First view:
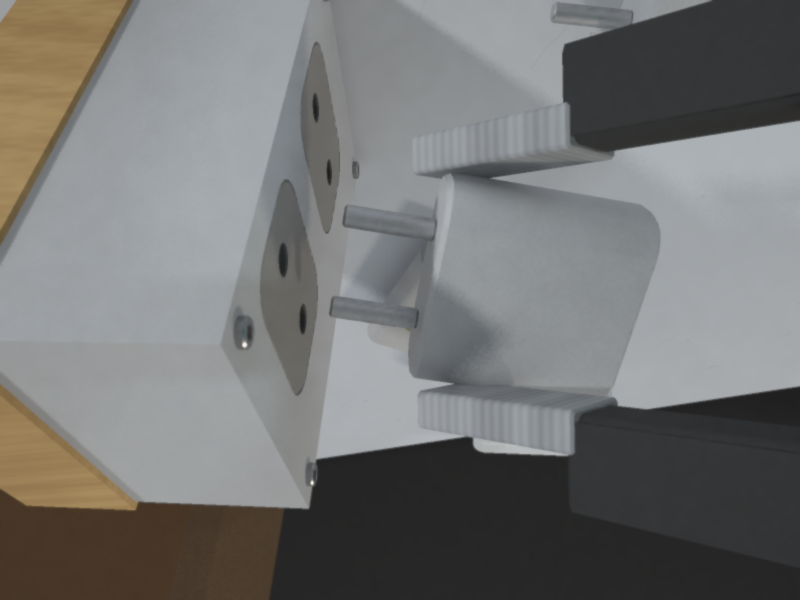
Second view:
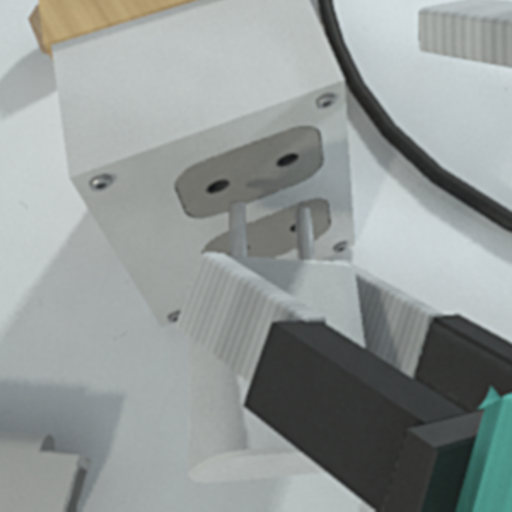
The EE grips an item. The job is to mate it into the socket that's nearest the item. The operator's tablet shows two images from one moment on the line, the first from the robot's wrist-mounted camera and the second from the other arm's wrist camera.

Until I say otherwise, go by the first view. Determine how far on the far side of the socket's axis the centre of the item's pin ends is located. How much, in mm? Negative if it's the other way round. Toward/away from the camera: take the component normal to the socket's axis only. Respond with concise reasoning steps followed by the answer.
The first view: tip at (336, 261), socket at (293, 291)
The second view: tip at (270, 207), socket at (253, 173)
Let g be the gap along the axis, d the offset away from the first view's camera, and s the offset downward in the first view
s ≈ -5.8 mm
In the first view it looks 8.2 mm out along the axis: 0.97 g + 0.25 d + 0.01 s = 8.2
In the second view it looks 1.6 mm across the axis (right is positive): -0.81 d - 0.59 s = 1.6
Solving: g = 7.9 mm, d = 2.2 mm
Final answer: +2.2
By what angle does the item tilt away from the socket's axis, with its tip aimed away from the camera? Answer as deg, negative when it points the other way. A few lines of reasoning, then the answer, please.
If it were straight, the item would be seen about 79° from end-on
It's seen about 89° from end-on
Its back end leans 89 - 79 = 10° further from the camera, so its tip points nearer to the camera
Final answer: -10
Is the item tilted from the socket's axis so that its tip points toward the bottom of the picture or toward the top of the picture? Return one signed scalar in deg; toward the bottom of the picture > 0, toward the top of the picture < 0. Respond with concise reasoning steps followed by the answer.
Tip at (336, 261)
50 mm back along its center line: (584, 301)
If it were straight, that would be at (599, 263)
The difference has a component of 37.9 px toward the bottom of the picture
At about 5.16 px/mm, that's 37.9 / 5.16 = 7.3 mm
Its back end leans asin(7.3 / 50) = 8° that way, so its tip points toward the top of the picture
Final answer: -8
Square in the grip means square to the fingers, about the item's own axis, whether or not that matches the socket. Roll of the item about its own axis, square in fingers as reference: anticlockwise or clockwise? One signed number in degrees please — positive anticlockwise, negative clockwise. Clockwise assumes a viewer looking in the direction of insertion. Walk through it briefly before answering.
Across its tip, its midline runs from (328, 315) to (345, 204)
Square in the fingers, that would run from (327, 320) to (345, 203)
So it's rolled about 22° anticlockwise
Final answer: +22
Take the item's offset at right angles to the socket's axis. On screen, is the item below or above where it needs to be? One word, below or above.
above
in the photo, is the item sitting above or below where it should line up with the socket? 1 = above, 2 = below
1
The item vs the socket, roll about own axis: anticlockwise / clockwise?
Clockwise
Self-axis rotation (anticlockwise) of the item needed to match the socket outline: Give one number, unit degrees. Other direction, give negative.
+31
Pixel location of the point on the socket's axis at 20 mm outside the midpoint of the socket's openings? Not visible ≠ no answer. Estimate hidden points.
(397, 292)
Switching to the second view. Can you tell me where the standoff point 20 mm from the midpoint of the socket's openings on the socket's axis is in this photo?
(275, 243)
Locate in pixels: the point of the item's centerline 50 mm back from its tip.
(284, 425)
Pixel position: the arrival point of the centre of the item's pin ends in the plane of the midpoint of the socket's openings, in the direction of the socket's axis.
(261, 180)
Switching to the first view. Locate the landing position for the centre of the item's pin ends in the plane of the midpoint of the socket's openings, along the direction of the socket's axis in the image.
(296, 261)
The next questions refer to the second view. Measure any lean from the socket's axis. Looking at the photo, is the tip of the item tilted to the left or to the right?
To the right.
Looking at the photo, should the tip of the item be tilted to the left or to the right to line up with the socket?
To the left.
